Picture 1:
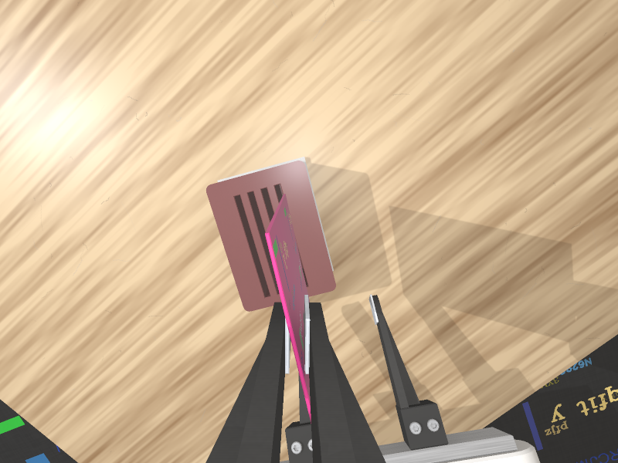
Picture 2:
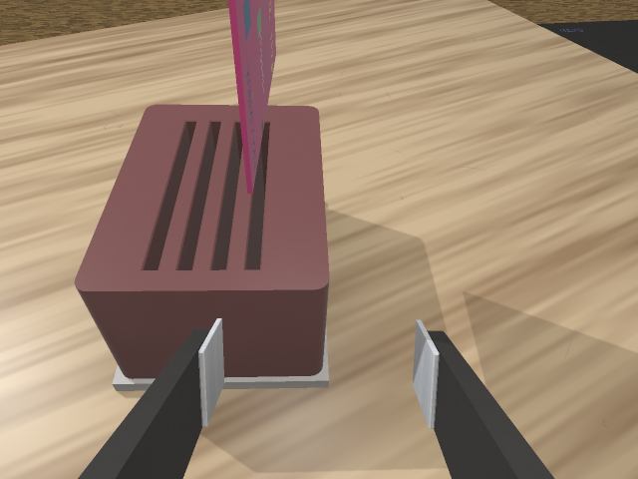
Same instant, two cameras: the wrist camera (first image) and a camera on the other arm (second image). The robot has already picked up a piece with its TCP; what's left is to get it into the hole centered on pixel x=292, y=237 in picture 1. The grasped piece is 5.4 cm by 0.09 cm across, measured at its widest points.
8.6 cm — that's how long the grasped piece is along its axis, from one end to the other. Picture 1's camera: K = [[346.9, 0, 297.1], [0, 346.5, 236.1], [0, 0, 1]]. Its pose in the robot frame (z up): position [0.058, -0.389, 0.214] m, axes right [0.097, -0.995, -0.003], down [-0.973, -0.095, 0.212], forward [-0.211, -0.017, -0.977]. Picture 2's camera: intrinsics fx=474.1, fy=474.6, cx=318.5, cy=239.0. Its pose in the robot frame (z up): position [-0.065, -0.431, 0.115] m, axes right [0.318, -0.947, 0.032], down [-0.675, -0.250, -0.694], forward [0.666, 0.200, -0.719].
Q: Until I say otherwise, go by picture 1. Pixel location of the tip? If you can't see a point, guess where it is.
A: (297, 251)

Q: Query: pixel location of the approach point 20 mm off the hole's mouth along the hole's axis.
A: (291, 247)

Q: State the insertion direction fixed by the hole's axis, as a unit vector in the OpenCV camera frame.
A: [0.00, -0.21, 0.98]

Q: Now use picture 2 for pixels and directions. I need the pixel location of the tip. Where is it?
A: (264, 111)

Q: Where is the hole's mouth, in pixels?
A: (259, 183)

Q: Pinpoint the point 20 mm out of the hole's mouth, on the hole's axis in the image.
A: (254, 111)

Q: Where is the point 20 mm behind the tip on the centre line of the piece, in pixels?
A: (258, 14)

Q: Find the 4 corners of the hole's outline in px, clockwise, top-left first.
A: (259, 121), (270, 121), (260, 268), (245, 268)

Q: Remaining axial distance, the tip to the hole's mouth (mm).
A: 21.5 mm

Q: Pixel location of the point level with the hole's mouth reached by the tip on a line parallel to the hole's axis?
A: (268, 189)

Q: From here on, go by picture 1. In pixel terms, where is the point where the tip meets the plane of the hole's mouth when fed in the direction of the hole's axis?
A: (297, 241)

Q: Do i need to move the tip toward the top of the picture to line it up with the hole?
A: yes

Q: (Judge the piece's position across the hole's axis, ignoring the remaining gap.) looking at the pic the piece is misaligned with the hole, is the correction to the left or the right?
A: to the left

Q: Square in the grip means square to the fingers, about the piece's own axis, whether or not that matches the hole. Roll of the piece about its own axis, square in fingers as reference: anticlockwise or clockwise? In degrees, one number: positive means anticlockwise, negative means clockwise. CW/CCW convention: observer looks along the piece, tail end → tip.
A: +13

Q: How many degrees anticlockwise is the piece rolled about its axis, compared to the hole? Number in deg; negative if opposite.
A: -3

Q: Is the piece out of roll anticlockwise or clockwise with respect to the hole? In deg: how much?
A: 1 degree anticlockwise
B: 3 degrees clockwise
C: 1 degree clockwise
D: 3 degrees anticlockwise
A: B
